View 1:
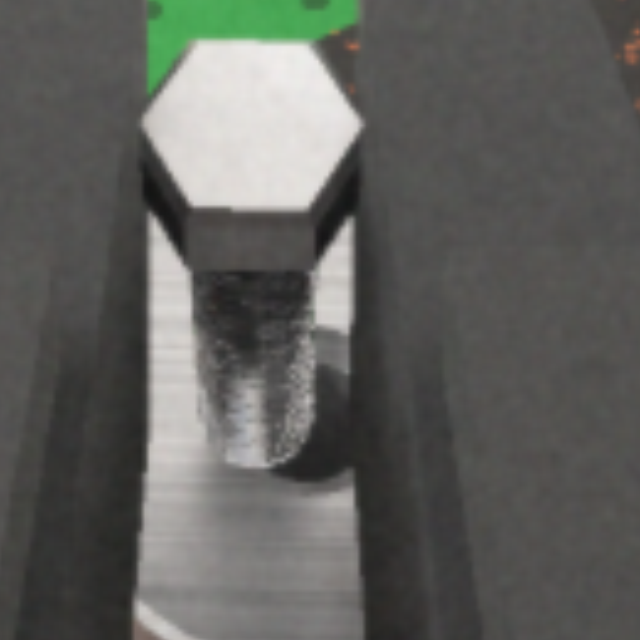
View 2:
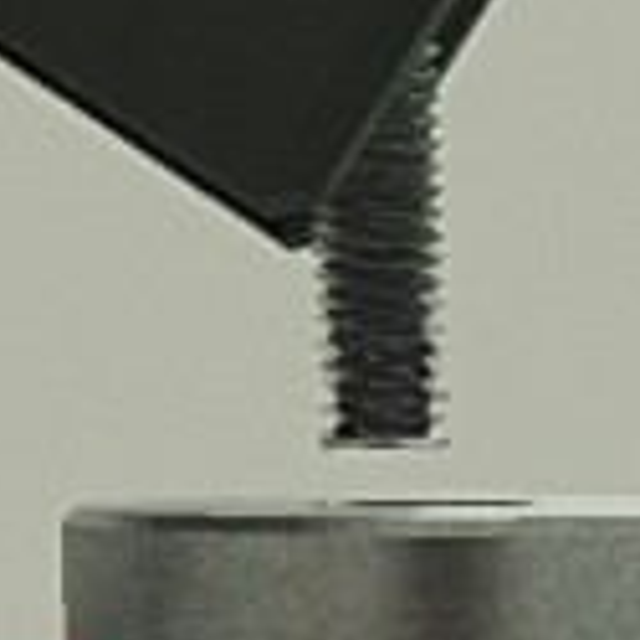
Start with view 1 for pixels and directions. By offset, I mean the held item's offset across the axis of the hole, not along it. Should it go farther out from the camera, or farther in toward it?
Farther out from the camera, 1.7 mm.

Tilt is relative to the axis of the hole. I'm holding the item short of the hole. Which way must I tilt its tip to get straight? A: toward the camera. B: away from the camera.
A

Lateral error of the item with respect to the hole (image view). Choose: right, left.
Left

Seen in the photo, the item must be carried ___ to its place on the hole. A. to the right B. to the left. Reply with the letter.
A

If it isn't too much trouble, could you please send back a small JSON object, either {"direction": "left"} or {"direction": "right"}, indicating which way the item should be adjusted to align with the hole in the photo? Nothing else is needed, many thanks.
{"direction": "right"}
